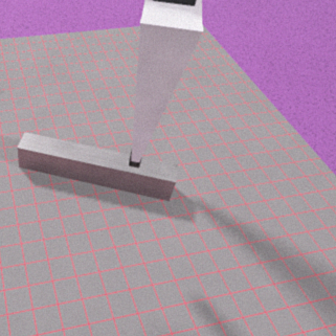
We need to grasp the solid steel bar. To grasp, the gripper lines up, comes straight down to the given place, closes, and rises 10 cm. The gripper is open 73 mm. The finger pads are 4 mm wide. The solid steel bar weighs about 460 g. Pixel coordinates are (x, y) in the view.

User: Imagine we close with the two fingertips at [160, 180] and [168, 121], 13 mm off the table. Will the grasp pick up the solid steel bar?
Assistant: No
